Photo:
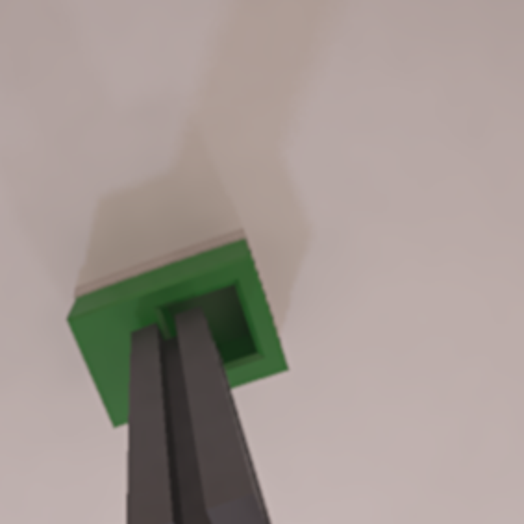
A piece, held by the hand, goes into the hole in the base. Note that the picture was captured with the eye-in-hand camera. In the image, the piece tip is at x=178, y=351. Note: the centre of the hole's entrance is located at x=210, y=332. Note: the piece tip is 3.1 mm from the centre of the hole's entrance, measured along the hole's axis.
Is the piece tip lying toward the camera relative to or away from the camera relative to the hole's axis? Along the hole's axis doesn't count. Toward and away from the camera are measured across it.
Away
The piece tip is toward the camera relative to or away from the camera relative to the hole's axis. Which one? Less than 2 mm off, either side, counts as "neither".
Away
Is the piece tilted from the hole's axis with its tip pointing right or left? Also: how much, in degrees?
2.9° left
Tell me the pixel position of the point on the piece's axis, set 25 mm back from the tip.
x=183, y=384
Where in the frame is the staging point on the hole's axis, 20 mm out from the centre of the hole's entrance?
x=213, y=357
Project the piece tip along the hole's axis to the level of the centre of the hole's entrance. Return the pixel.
x=178, y=347
